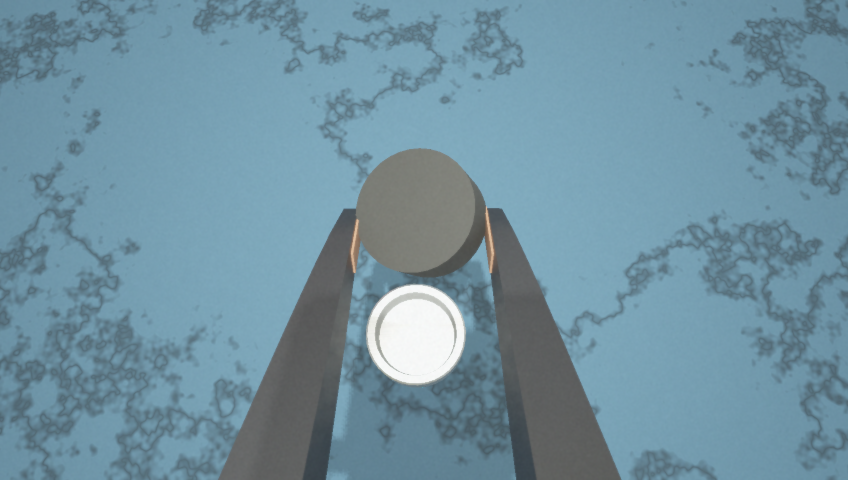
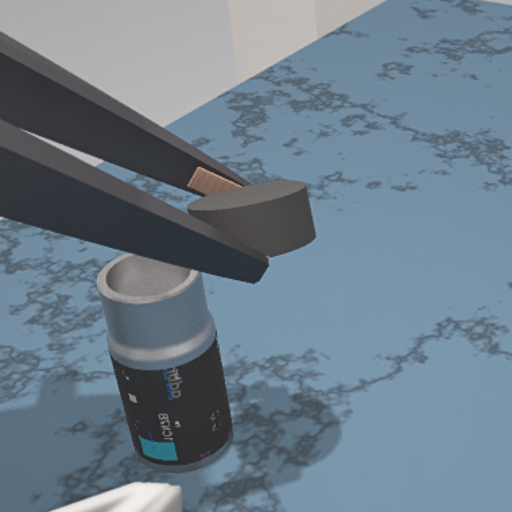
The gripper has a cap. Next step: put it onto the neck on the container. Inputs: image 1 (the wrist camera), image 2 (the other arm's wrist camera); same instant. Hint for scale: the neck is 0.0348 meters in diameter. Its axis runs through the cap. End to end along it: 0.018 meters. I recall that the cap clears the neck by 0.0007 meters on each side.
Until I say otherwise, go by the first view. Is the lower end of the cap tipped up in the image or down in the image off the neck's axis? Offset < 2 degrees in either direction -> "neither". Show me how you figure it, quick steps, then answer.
Lower end at (430, 220)
10 mm back along its center line: (421, 214)
If it were straight, that would be at (431, 211)
The difference has a component of 2.6 px down in the image
At about 2.89 px/mm, that's 2.6 / 2.89 = 0.9 mm
Its top leans asin(0.9 / 10) = 5° that way, so its lower end points up in the image
Final answer: Up
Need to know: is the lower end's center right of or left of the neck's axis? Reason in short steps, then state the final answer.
Lower end at (430, 220), neck at (415, 333)
Gap along the axis ≈ 8.7 mm
Pushed straight on, it lands at (430, 227)
Its miss has a component of 14.9 px right
Scale that way ≈ 2.81 px/mm
Offset = 14.9 / 2.81 = 5.3 mm
Final answer: Right
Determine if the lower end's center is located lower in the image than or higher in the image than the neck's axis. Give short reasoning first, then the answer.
Lower end at (430, 220), neck at (415, 333)
Gap along the axis ≈ 8.7 mm
Pushed straight on, it lands at (430, 227)
Its miss has a component of 105.3 px up in the image
Scale that way ≈ 2.77 px/mm
Offset = 105.3 / 2.77 = 38.0 mm
Final answer: Higher
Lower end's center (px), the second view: (258, 246)
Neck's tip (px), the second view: (148, 273)
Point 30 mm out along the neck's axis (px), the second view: (132, 195)
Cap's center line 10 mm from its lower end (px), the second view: (252, 218)
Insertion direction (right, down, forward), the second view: [-0.01, 0.80, 0.60]
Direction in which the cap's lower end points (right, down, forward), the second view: [0.15, 0.93, 0.34]
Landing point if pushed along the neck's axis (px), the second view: (261, 268)
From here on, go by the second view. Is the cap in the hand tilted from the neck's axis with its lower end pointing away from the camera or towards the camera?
Towards
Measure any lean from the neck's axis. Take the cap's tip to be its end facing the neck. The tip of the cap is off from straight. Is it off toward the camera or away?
toward
